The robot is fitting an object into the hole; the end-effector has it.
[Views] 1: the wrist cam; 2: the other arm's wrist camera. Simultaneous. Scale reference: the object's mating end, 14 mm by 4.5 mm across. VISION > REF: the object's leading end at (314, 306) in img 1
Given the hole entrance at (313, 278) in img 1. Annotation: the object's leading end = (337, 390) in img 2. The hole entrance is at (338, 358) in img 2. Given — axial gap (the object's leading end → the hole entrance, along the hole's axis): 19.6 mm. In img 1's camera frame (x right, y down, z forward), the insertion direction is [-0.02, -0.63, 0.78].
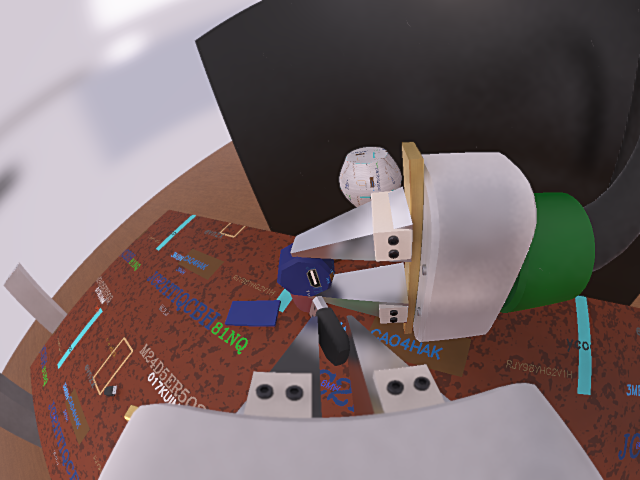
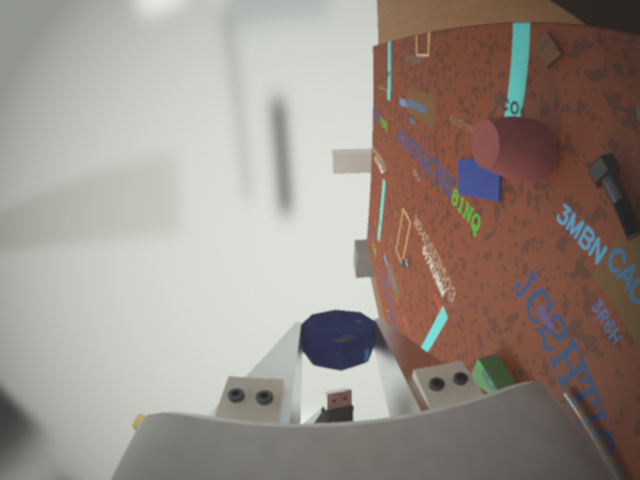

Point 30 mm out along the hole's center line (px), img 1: (314, 323)
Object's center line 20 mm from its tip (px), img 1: (330, 335)
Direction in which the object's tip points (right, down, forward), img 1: [-0.37, -0.51, 0.78]
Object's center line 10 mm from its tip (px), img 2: (337, 408)
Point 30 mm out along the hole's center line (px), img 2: (338, 404)
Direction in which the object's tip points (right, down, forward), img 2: [-0.01, -0.97, 0.24]
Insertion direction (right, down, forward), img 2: [-0.03, -0.99, -0.12]
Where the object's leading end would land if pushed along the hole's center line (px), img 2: (337, 359)
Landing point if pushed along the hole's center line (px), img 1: (314, 278)
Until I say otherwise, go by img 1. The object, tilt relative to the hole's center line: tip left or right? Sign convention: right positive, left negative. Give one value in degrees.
-20.4
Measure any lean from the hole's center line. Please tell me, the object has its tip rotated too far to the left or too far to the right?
Too far to the left.
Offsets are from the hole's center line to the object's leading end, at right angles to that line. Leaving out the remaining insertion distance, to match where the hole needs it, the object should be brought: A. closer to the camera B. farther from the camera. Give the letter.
B
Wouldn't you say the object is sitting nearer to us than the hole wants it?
Yes
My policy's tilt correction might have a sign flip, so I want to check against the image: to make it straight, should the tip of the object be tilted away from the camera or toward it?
The tip should be tilted toward the camera.
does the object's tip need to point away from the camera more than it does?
no
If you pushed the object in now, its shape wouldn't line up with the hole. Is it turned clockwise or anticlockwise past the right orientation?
It's turned clockwise past it.
